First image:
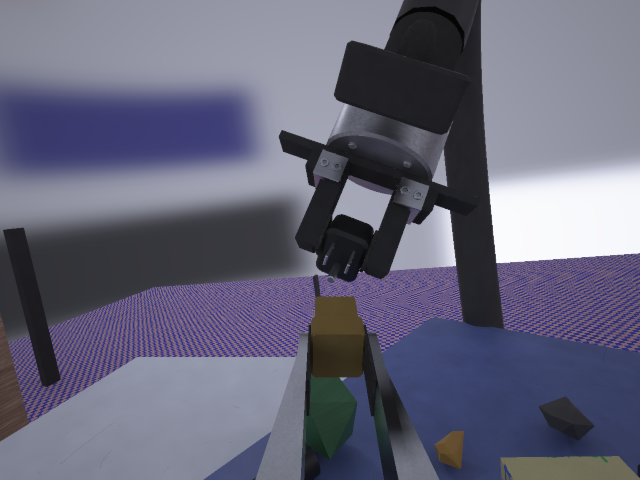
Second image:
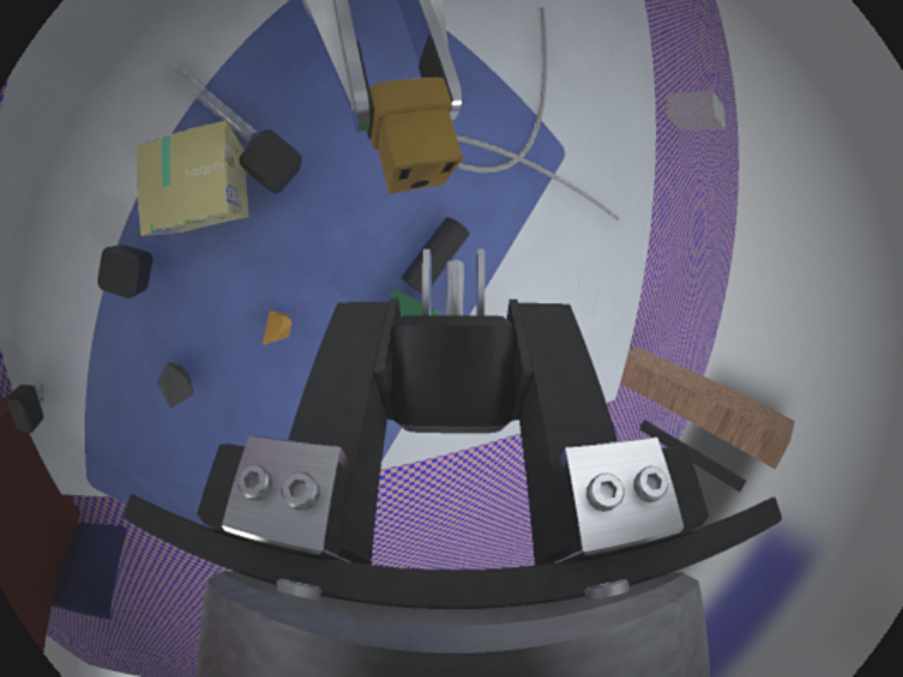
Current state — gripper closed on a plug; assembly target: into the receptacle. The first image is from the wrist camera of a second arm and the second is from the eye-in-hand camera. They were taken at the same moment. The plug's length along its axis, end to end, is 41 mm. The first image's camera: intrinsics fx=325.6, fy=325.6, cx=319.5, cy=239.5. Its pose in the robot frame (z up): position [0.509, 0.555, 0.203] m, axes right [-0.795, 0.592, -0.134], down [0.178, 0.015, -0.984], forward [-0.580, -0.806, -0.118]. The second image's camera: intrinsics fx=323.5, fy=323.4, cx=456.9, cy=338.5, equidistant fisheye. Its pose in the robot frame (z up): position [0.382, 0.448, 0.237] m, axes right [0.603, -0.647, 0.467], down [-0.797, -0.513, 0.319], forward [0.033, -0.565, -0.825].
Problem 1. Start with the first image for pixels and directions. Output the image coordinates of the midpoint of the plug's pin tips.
(333, 272)

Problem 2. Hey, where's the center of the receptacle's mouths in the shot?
(334, 314)

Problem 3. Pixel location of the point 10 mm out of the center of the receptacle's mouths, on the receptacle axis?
(334, 302)

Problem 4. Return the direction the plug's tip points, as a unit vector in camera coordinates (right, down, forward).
[-0.29, 0.45, -0.84]

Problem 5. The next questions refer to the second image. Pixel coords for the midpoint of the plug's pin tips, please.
(454, 256)

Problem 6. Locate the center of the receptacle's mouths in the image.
(423, 177)

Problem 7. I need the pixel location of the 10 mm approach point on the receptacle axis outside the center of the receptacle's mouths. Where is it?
(431, 208)

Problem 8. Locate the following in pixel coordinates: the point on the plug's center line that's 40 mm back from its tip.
(453, 412)

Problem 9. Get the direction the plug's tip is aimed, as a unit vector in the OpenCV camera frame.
[0.01, -1.00, -0.01]

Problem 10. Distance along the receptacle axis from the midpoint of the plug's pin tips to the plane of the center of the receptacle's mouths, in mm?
26.1 mm

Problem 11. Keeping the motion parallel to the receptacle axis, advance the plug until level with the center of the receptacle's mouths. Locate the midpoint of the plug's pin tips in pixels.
(429, 164)

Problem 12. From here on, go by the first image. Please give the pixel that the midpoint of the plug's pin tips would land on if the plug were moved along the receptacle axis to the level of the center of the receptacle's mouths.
(335, 298)

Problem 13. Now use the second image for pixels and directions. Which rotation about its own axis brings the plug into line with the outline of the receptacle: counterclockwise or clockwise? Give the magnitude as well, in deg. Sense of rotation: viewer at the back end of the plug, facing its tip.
Clockwise, 16°

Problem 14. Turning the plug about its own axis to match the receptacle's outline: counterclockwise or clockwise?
Clockwise

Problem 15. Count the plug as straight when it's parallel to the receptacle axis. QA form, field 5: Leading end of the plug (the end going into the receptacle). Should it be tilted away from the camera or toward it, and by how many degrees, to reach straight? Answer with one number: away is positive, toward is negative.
-10°

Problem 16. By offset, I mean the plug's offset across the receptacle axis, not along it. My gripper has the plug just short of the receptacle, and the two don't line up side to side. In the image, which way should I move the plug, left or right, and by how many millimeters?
Left, 2.6 mm

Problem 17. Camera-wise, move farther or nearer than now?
Farther

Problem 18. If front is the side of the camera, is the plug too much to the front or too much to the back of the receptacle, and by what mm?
Too much to the front, 8.9 mm.

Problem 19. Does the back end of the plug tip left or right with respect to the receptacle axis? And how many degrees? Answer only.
Left, 15°

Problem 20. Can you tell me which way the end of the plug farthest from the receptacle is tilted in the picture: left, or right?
Left

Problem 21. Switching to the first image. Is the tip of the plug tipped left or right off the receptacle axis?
Left

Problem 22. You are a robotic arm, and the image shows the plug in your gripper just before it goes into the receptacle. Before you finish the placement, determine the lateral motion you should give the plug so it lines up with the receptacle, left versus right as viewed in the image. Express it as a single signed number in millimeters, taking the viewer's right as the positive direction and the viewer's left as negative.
-0.8 mm

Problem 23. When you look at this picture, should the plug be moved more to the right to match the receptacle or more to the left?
left
